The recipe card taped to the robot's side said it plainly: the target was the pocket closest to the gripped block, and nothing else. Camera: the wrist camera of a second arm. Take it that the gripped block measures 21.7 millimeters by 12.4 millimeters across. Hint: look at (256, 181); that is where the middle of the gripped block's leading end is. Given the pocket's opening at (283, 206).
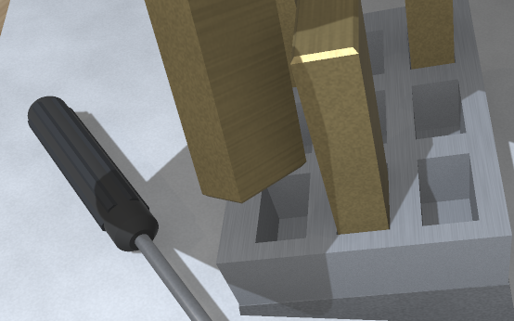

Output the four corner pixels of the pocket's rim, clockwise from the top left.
(263, 178), (310, 172), (306, 237), (255, 243)
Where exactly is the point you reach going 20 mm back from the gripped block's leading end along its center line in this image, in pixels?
(234, 92)
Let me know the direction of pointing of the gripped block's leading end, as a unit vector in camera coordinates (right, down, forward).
[0.17, 0.83, 0.53]
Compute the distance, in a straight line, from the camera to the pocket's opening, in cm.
15.7 cm
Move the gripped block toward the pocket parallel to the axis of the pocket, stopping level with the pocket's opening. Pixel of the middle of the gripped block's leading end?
(277, 233)
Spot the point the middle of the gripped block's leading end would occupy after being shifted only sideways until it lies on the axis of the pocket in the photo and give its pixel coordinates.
(263, 153)
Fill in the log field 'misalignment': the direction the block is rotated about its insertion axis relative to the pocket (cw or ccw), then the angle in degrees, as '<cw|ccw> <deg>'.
cw 32
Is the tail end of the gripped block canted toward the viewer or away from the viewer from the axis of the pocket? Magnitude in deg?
21 deg away
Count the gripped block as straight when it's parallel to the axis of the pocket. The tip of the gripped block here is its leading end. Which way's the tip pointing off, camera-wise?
Toward the camera.
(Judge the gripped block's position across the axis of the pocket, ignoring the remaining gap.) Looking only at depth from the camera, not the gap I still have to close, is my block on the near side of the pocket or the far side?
It's on the near side.
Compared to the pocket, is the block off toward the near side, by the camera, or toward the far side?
Toward the near side, 7.9 mm.
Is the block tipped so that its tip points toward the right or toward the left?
Its tip points toward the left.
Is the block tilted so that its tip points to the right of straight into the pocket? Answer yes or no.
no
